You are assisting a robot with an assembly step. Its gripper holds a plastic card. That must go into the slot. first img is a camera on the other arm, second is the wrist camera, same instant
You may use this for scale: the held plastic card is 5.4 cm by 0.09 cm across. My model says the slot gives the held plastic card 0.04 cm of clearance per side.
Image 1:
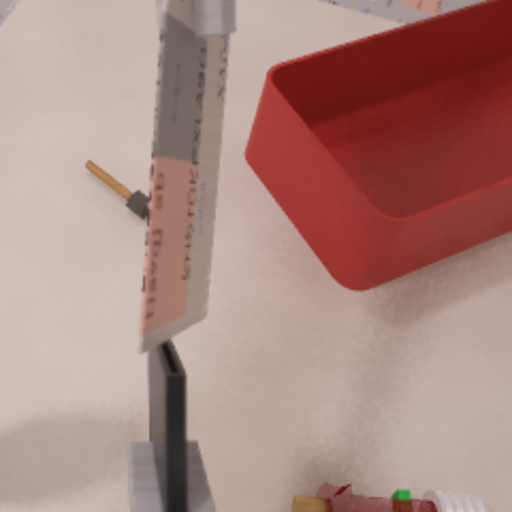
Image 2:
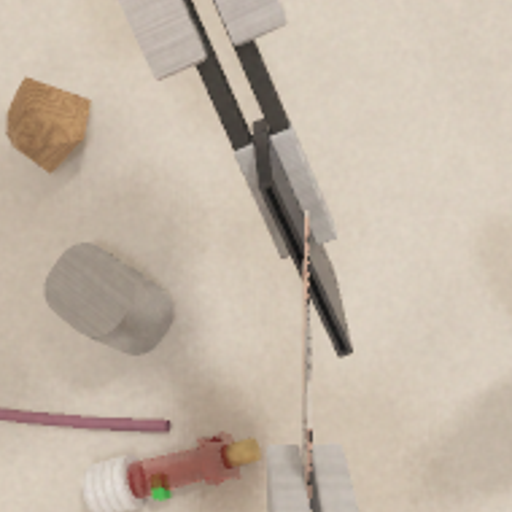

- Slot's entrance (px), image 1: (164, 344)
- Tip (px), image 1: (176, 334)
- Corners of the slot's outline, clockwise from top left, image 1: (153, 323), (159, 322), (179, 372), (171, 373)
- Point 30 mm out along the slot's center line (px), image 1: (163, 219)
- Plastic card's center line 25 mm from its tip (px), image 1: (184, 234)
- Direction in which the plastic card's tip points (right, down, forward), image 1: [-0.06, 0.99, 0.13]
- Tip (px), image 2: (304, 299)
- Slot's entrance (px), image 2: (307, 273)
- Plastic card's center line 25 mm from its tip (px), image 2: (305, 353)
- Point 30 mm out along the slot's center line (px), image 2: (318, 333)
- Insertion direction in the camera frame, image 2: [0.00, -0.43, 0.90]
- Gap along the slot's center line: 1.1 mm
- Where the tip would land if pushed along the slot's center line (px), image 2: (304, 297)
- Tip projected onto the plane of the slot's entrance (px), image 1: (176, 338)

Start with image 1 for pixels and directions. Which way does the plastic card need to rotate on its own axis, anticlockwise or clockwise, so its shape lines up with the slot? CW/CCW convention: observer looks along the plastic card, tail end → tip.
Anticlockwise

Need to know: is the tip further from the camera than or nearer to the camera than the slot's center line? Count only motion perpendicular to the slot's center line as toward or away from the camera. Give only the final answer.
Further

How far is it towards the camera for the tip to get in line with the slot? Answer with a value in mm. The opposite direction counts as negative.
6.8

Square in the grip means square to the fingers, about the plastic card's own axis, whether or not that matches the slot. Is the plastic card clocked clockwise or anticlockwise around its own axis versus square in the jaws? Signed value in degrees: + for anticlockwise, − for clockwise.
0

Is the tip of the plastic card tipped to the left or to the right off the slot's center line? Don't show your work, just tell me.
Left

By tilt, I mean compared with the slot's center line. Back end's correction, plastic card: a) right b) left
b

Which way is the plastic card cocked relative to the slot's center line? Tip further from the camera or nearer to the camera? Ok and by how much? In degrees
0°
